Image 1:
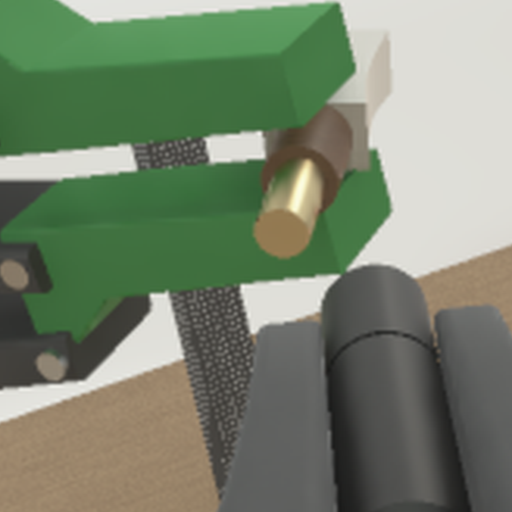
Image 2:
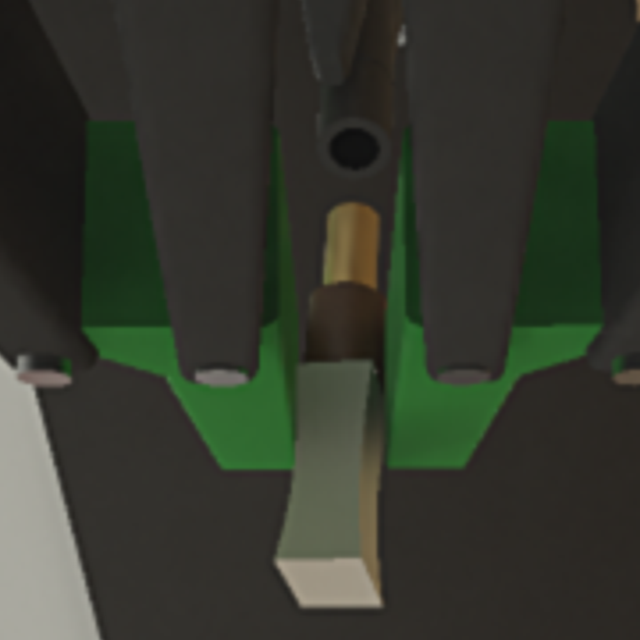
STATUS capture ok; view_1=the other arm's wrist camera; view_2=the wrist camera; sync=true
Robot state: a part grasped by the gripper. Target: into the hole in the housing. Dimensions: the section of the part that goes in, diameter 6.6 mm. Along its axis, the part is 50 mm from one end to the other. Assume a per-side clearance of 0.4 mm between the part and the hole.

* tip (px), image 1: (281, 233)
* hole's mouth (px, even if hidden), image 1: (373, 312)
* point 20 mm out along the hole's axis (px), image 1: (361, 229)
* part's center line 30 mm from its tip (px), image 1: (320, 122)
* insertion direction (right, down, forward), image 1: [0.02, 0.51, -0.86]
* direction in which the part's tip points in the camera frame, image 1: [-0.17, 0.57, -0.80]
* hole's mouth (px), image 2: (354, 149)
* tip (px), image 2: (353, 218)
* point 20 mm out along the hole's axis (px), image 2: (350, 244)
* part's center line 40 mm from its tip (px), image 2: (335, 504)
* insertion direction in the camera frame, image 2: [0.02, -0.81, 0.59]
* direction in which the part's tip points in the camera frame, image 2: [0.05, -0.91, 0.41]
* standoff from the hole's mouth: 2.56 cm
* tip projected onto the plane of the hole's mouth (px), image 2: (358, 94)
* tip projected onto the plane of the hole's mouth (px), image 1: (285, 339)
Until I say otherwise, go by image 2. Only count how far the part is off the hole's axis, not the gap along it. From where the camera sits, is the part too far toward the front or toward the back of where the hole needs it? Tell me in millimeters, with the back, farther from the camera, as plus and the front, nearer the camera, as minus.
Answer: -9.2 mm
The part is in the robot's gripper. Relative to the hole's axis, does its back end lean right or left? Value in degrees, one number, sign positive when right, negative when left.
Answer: -1
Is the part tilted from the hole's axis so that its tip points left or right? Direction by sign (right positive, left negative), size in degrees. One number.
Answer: 1
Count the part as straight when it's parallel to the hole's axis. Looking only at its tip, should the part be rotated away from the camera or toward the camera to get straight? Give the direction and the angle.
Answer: Away from the camera, 12°
